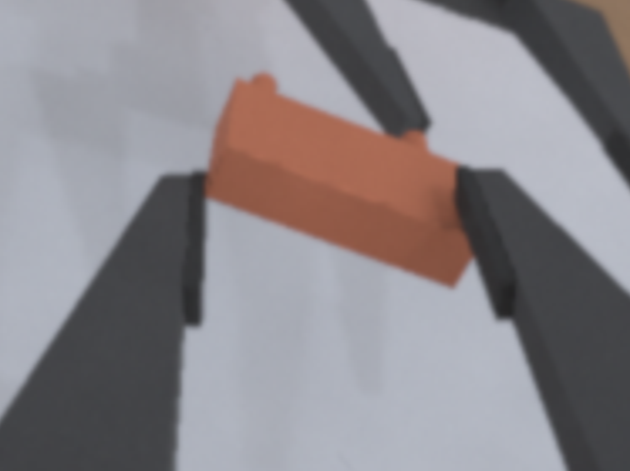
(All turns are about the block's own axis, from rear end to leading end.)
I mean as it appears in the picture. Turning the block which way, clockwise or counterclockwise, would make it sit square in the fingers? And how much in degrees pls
Counterclockwise, 23°

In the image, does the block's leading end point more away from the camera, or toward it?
Away

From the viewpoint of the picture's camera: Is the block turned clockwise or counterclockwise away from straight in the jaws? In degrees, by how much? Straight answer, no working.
Clockwise, 23°

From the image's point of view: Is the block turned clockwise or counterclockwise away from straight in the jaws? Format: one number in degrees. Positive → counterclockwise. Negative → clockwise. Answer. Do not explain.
-23

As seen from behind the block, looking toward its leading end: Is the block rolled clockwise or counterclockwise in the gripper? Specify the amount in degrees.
Clockwise, 23°
